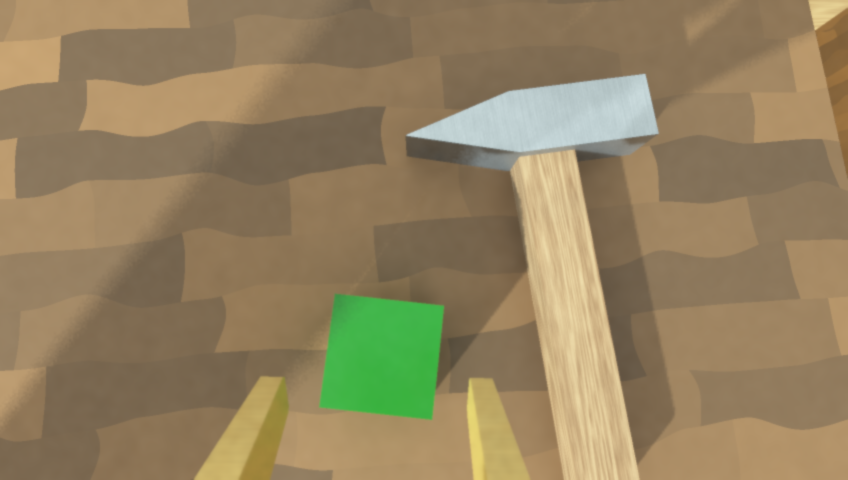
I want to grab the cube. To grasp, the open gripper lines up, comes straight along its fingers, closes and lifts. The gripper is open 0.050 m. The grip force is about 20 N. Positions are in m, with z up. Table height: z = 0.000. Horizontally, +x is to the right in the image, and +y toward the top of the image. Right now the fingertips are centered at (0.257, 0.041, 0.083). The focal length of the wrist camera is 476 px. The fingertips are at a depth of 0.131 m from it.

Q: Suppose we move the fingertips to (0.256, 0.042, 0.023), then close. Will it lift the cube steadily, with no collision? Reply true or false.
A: true
